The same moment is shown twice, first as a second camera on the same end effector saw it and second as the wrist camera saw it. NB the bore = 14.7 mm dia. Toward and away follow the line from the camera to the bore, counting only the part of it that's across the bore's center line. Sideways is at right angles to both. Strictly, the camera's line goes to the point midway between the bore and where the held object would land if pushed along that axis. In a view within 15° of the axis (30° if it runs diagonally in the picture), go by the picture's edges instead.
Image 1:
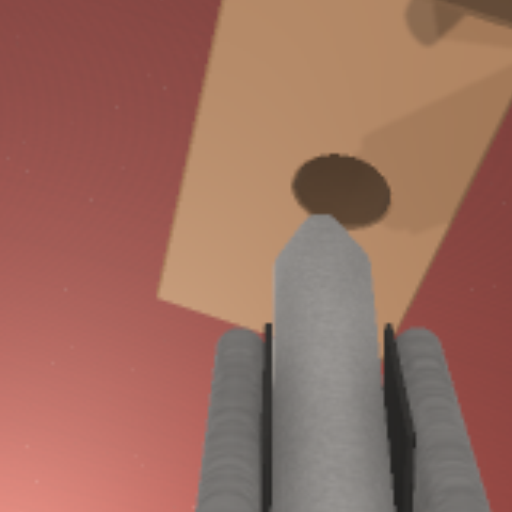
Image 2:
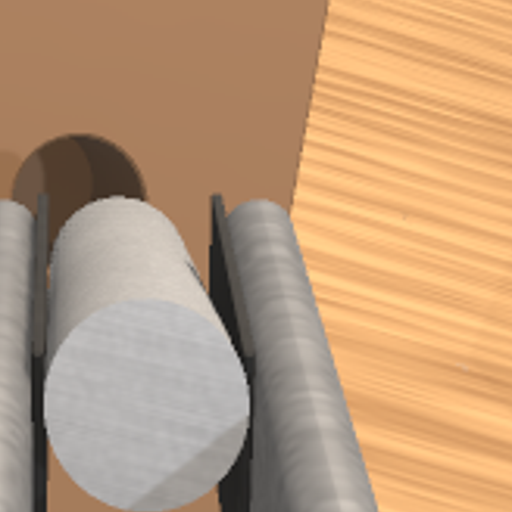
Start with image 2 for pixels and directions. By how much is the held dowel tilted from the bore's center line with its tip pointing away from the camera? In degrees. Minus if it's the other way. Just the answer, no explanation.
11
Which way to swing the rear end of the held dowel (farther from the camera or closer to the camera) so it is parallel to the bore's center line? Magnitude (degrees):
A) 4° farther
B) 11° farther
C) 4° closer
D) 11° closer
B
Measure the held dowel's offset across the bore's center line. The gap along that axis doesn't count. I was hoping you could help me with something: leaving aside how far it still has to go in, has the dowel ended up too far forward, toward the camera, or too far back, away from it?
back
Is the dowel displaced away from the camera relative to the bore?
Yes
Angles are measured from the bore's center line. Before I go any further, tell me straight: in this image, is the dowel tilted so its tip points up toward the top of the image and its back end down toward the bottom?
Yes
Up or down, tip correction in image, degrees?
Down 8°
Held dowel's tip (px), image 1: (320, 227)
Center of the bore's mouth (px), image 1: (342, 192)
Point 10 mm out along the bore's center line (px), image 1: (329, 241)
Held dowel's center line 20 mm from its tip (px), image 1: (325, 344)
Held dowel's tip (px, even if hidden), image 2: (116, 252)
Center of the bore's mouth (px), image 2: (78, 206)
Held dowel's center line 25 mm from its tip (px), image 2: (127, 307)
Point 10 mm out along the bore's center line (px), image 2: (102, 217)
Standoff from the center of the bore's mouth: 10.7 mm
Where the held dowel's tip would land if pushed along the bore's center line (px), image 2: (90, 237)
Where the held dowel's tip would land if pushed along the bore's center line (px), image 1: (334, 175)
